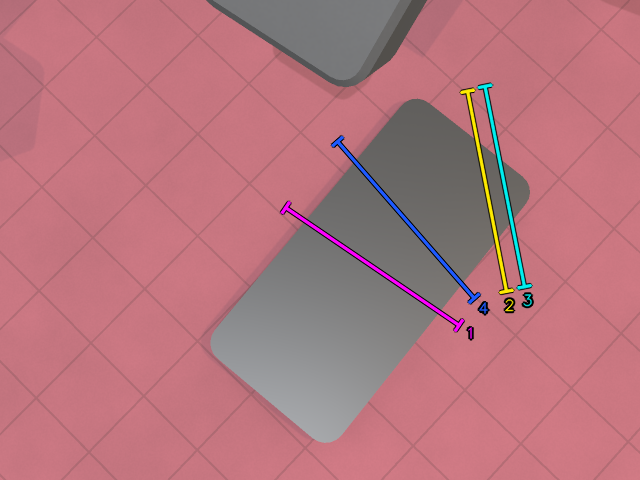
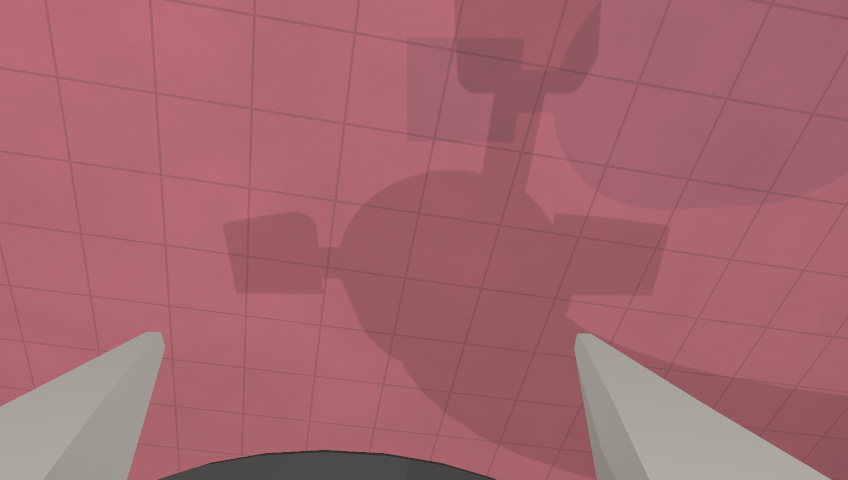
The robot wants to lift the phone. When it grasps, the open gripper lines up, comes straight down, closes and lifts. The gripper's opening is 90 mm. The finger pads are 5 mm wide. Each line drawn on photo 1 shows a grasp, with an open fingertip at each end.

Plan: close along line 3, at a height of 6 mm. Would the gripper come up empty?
Yes.
